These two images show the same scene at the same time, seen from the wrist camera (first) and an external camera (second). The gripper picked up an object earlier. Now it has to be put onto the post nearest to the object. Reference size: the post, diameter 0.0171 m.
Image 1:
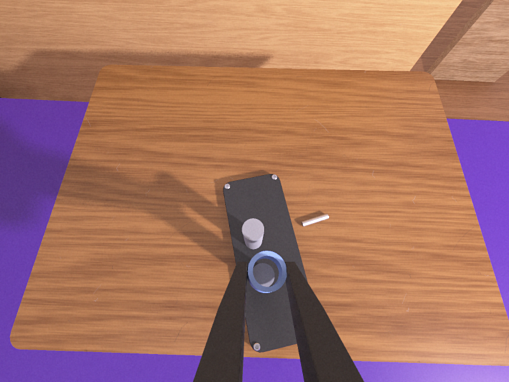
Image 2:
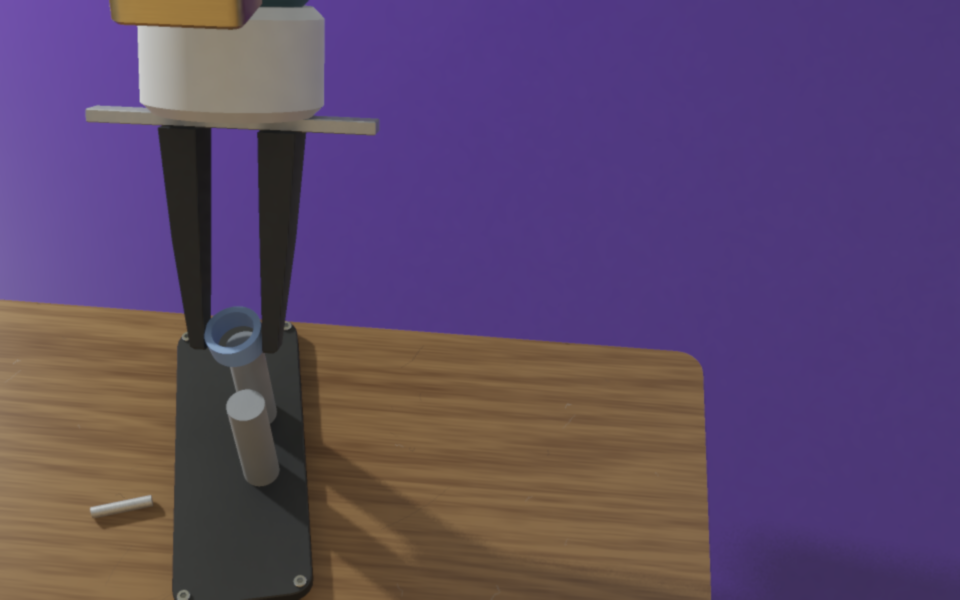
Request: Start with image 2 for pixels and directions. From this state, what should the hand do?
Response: Swing the object's back end 7° to the right and 2° further from the camera, pivoting on its leading end. Move the object 0.0020 m to the right and 0.0011 m further from the camera. Then guide it straight on.
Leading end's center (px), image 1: [265, 272]
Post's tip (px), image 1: [262, 275]
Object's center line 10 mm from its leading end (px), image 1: [267, 271]
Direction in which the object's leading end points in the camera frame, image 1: [-0.11, 0.42, 0.90]
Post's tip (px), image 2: [244, 345]
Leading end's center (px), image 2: [239, 343]
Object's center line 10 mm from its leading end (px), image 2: [233, 331]
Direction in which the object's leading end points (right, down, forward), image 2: [0.11, 0.59, 0.80]
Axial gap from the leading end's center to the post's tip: 0.0037 m
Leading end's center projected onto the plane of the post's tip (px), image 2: [240, 348]
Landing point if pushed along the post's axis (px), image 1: [264, 272]
